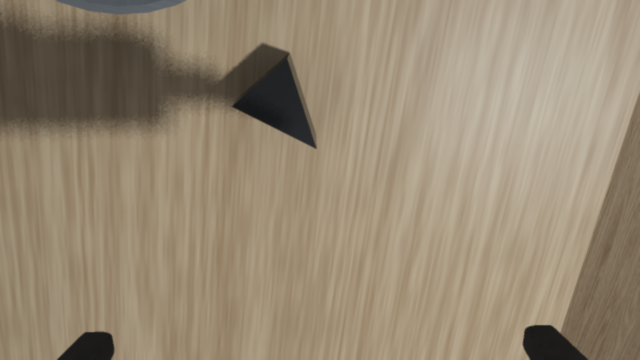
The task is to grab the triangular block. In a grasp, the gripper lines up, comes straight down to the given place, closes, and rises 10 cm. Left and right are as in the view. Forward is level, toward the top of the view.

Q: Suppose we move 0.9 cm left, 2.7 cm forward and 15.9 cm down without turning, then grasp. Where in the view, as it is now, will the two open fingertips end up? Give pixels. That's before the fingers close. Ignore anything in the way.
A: (200, 108) and (397, 105)

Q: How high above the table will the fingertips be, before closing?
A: 1.0 cm

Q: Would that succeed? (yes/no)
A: yes

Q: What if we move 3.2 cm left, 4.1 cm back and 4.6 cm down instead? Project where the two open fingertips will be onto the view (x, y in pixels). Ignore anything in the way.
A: (87, 355) and (372, 350)

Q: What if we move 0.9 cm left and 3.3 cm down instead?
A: (124, 276) and (455, 272)

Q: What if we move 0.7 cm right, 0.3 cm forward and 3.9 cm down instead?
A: (177, 258) and (498, 253)

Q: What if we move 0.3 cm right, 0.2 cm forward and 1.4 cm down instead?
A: (142, 304) and (515, 298)

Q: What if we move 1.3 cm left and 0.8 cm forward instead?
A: (57, 315) and (477, 309)
